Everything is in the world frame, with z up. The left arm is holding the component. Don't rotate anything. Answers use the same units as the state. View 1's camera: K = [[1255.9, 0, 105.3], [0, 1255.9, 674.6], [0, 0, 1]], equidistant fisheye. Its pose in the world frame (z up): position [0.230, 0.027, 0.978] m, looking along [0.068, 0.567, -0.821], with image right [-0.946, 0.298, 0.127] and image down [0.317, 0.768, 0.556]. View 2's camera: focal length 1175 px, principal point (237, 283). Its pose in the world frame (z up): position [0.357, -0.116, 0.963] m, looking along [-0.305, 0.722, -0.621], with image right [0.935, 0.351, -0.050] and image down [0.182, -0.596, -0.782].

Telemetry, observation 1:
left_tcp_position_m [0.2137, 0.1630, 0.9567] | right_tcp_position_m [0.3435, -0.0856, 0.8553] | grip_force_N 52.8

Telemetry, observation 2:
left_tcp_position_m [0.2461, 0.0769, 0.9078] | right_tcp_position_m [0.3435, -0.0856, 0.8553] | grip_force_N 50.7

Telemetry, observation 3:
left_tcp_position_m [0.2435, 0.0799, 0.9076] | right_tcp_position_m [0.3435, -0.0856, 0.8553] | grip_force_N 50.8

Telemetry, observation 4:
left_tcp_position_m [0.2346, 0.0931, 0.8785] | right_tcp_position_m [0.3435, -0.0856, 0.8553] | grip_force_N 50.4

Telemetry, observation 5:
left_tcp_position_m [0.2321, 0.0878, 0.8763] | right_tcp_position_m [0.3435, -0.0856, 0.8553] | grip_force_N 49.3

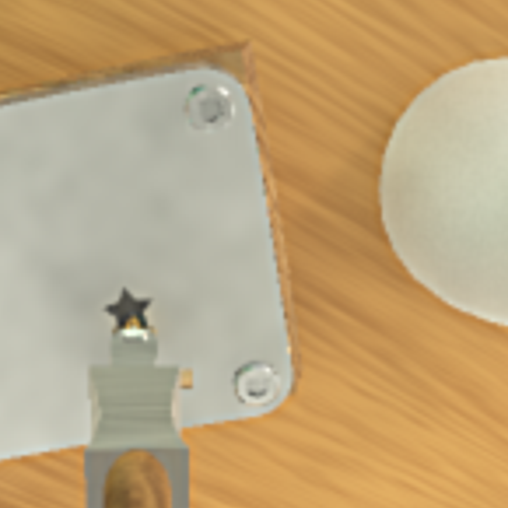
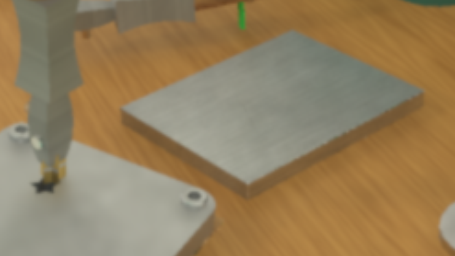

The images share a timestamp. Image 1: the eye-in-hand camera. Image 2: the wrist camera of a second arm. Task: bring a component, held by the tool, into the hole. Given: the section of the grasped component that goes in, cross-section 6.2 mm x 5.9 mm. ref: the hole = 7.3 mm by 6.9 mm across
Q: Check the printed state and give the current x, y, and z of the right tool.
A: [0.3435, -0.0856, 0.8553]

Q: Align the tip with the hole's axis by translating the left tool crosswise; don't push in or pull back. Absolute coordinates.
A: [0.2317, 0.0842, 0.8763]

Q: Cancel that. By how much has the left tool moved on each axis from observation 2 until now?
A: [-0.0140, 0.0109, -0.0315]
